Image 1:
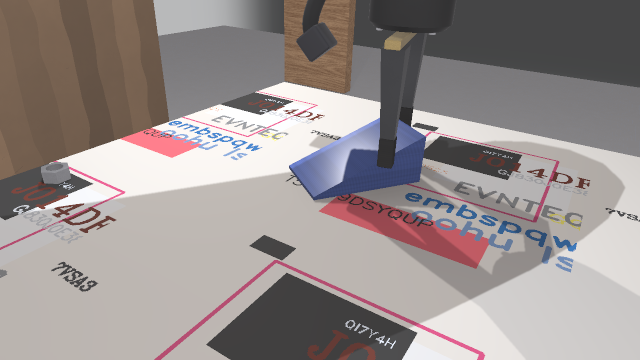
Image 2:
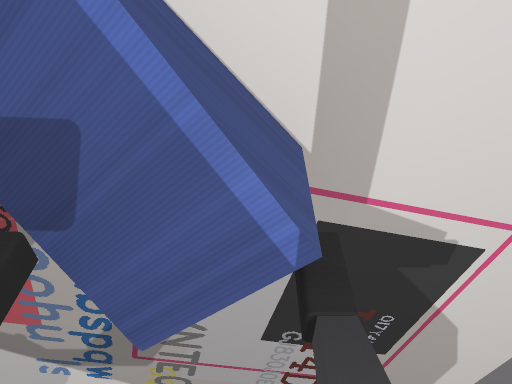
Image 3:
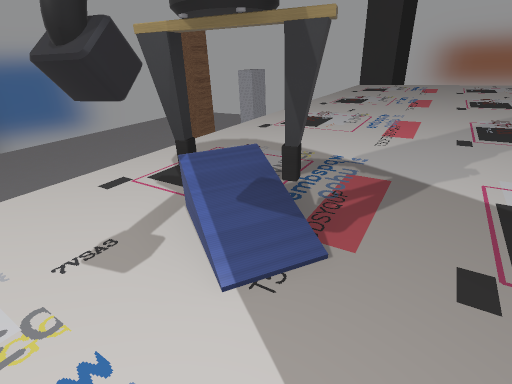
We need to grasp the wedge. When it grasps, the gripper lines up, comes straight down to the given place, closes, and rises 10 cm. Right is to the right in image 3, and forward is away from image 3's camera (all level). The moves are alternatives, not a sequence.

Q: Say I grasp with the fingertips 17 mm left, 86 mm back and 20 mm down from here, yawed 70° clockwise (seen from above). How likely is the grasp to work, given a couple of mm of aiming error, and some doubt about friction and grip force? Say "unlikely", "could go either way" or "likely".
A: unlikely

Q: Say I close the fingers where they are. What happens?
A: It slips out of the fingers as they lift.
